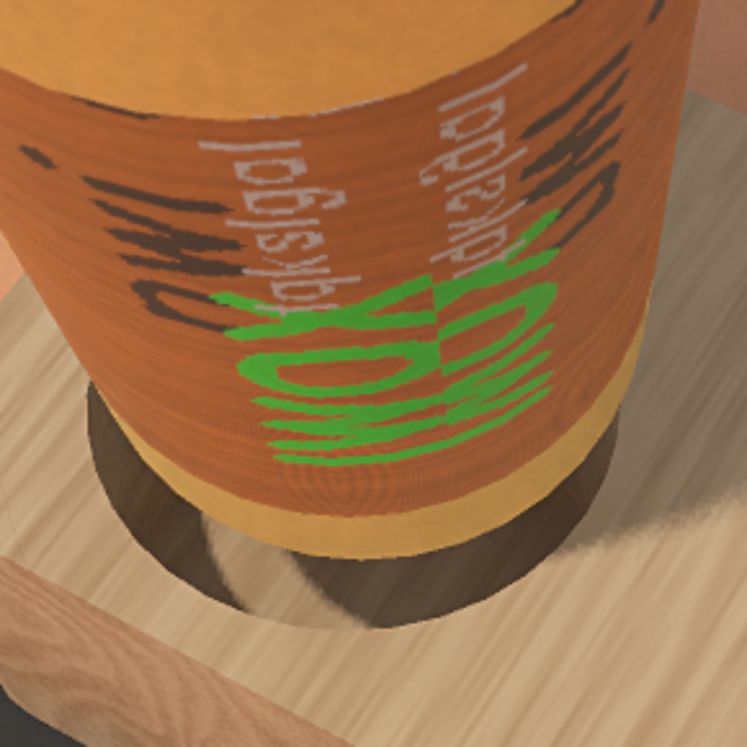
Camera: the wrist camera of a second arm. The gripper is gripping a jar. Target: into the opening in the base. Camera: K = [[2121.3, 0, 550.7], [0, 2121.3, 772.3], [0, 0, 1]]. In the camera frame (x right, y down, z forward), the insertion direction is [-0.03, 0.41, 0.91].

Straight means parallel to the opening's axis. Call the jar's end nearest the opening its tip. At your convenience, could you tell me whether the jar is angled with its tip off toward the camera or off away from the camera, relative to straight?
Away
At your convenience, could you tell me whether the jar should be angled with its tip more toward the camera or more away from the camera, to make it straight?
Toward
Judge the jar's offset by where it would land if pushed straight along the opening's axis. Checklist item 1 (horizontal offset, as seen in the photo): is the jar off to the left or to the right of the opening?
Right
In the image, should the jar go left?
Yes
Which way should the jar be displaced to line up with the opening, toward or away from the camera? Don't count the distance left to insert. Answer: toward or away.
away
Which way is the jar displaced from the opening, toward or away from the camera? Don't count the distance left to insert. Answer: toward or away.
toward
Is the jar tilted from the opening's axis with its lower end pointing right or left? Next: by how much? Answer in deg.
right, 3 degrees
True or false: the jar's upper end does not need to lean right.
false
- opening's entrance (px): [354, 395]
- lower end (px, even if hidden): [367, 293]
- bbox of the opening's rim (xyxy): [87, 185, 618, 628]
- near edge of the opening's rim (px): [374, 629]
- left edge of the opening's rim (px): [86, 415]
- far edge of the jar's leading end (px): [343, 56]
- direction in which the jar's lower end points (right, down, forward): [-0.01, 0.15, 0.99]
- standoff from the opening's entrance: 15.9 mm
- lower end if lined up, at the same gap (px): [344, 280]
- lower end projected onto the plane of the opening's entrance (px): [376, 408]
